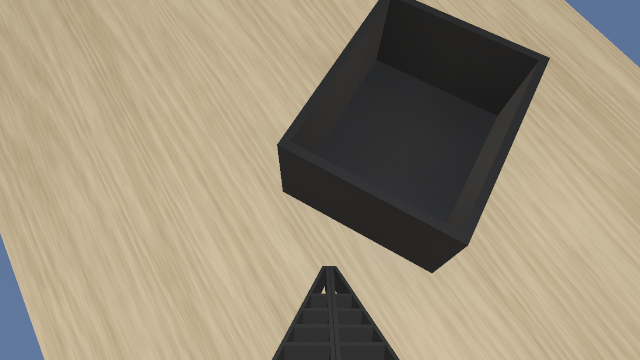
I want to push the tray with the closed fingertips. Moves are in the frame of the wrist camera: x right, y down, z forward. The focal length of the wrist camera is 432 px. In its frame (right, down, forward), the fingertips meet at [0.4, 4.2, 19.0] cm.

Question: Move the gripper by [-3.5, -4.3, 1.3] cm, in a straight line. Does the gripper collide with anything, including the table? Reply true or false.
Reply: false

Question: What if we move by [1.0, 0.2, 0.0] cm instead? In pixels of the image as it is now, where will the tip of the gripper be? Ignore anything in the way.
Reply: [350, 279]

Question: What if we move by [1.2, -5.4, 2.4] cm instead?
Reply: [351, 155]
